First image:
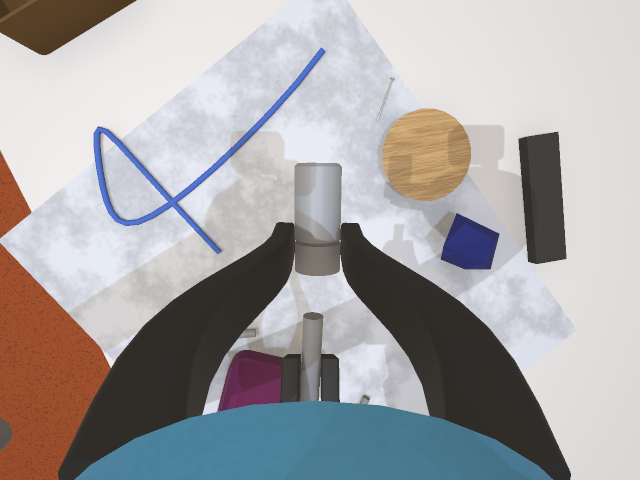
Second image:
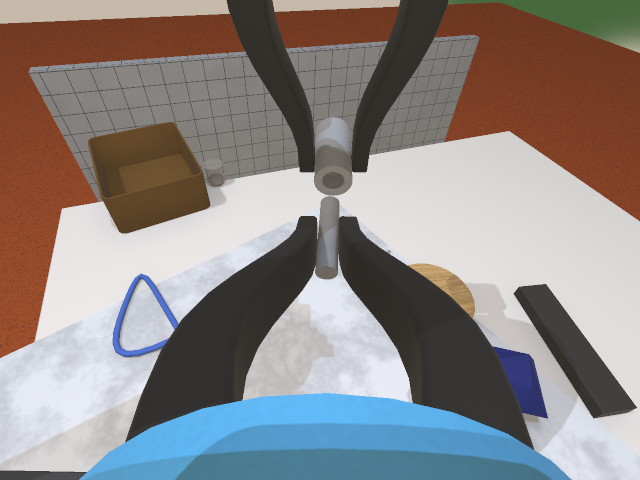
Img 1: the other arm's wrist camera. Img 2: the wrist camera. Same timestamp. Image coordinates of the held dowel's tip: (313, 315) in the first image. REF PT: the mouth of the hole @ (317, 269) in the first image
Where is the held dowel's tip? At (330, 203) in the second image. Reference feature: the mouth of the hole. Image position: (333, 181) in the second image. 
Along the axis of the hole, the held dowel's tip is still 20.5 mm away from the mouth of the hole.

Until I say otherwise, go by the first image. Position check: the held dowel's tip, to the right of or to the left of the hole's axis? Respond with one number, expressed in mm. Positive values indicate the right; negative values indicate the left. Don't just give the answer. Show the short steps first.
Tip at (313, 315), hole at (317, 269)
Gap along the axis ≈ 20.5 mm
Pushed straight in, it lands at (313, 272)
Its miss has a component of 3.8 px to the left
Scale that way ≈ 2.26 px/mm
Offset = 3.8 / 2.26 = 1.7 mm
So: -1.7
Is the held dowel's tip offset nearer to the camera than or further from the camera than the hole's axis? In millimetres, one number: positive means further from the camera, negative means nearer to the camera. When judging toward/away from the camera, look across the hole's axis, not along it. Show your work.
The first image: tip at (313, 315), hole at (317, 269)
The second image: tip at (330, 203), hole at (333, 181)
Let g be the gap along the axis, d the offset away from the first image's camera, and s the offset to the right in the first image
s ≈ -1.7 mm
In the first image it looks 20.8 mm out along the axis: 0.96 g - 0.28 d = 20.8
In the second image it looks 10.2 mm out along the axis: 0.65 g + 0.76 d + 0.02 s = 10.2
Solving: g = 20.5 mm, d = -4.1 mm
So: -4.1
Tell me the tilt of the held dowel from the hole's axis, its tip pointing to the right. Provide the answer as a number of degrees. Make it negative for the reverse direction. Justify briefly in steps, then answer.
Tip at (313, 315)
30 mm back along its center line: (310, 377)
If it were straight, that would be at (312, 376)
The difference has a component of 2.4 px to the left
At about 2.15 px/mm, that's 2.4 / 2.15 = 1.1 mm
Its back end leans asin(1.1 / 30) = 2° that way, so its tip points to the right
So: 2
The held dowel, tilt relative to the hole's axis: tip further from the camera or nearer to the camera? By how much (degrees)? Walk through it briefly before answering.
Tip at (313, 315)
30 mm back along its center line: (310, 377)
If it were straight, that would be at (312, 376)
The difference has a component of 1.1 px nearer to the camera
At about 1.26 px/mm, that's 1.1 / 1.26 = 0.9 mm
Its back end leans asin(0.9 / 30) = 2° that way, so its tip points further from the camera
So: Further, 2°
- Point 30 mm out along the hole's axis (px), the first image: (316, 331)
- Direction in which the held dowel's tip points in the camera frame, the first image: [0.05, -0.99, -0.16]
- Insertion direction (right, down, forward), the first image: [0.01, -0.98, -0.19]
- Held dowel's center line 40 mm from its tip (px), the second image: (326, 271)
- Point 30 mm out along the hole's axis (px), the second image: (333, 223)
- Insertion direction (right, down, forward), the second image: [0.02, -0.77, 0.64]
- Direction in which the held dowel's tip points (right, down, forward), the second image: [0.06, -0.75, 0.66]
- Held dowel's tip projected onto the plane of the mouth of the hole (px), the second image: (330, 175)
